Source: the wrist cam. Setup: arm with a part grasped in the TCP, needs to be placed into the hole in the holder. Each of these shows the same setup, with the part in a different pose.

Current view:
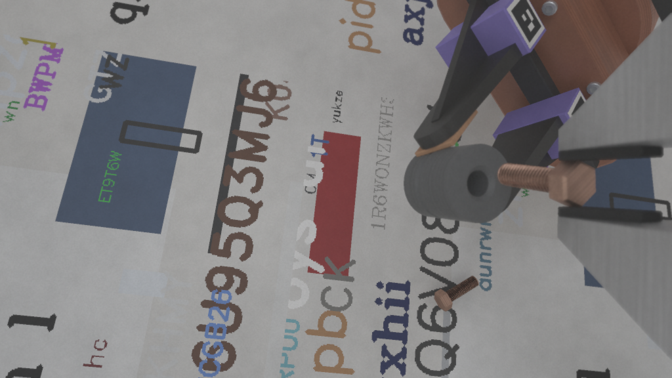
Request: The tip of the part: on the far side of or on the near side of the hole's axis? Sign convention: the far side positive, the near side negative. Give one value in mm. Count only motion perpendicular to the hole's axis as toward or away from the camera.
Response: 3.6

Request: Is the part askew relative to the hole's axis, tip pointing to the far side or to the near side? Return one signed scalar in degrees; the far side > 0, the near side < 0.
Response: 2

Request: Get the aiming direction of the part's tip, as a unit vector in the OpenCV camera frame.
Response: [-0.34, -0.13, 0.93]

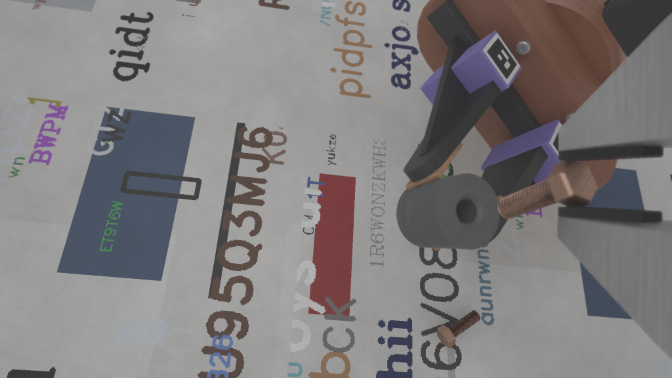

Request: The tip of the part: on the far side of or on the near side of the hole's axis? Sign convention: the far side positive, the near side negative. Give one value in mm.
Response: 2.5

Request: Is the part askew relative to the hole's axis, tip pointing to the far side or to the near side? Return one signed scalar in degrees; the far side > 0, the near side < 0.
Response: -1

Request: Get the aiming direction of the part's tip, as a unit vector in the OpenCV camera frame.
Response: [-0.36, 0.30, 0.88]
